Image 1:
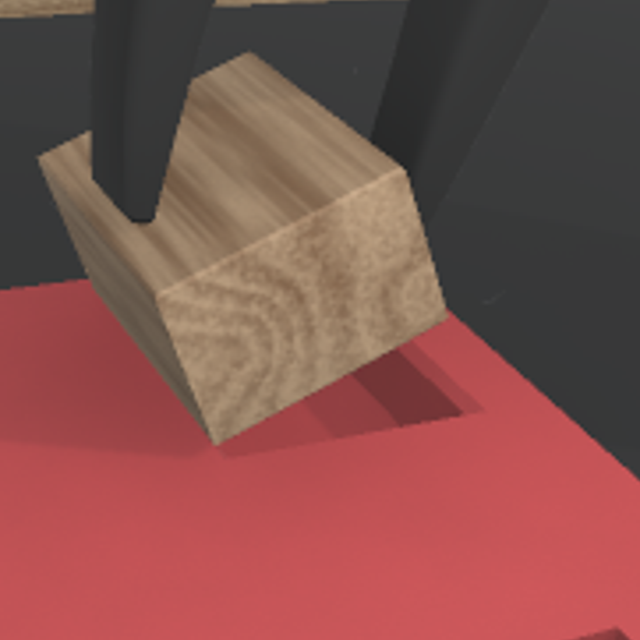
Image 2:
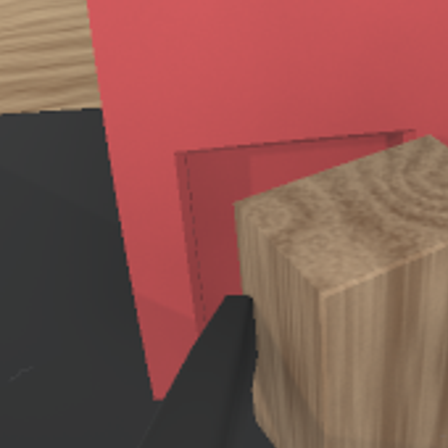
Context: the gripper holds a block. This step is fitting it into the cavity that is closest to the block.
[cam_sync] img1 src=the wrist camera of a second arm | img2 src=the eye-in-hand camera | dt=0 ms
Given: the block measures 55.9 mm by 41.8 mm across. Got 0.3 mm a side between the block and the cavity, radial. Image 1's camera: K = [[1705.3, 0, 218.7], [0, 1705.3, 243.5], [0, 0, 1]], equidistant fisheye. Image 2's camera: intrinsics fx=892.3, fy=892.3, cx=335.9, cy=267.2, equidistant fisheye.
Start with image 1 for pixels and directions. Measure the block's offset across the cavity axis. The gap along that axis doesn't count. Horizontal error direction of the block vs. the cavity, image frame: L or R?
L

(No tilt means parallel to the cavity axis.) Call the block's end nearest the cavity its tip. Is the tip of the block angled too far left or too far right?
Too far right

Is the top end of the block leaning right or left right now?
Left

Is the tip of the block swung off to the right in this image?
Yes.

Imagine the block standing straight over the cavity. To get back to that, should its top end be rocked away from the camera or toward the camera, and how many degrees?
Away from the camera, 10.4 degrees.

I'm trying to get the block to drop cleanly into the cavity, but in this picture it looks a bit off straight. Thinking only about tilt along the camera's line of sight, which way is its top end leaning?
Toward the camera

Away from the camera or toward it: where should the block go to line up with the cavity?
Away from it
